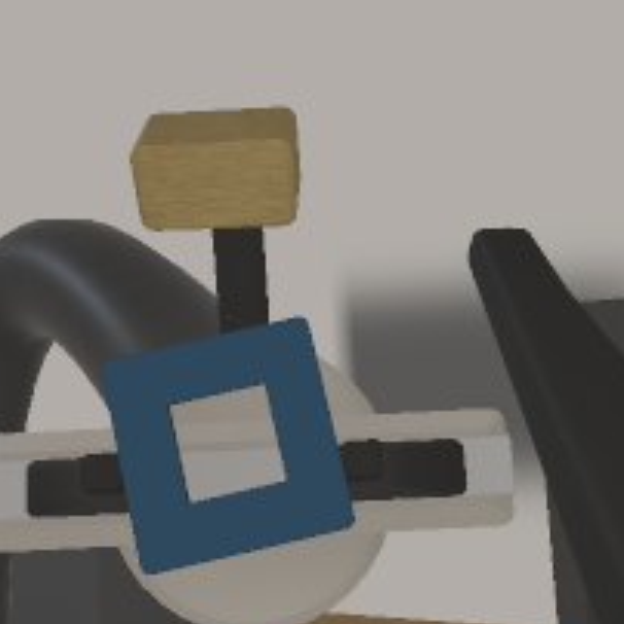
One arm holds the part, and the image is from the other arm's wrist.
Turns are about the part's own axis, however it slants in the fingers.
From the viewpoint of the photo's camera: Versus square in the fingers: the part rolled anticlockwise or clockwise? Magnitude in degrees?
10° anticlockwise
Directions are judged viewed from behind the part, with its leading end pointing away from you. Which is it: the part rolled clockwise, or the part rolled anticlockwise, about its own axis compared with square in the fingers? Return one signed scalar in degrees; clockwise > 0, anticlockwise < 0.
10
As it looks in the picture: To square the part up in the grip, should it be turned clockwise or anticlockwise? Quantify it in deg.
10° clockwise
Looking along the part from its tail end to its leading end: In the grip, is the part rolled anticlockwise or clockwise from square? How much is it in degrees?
10° clockwise
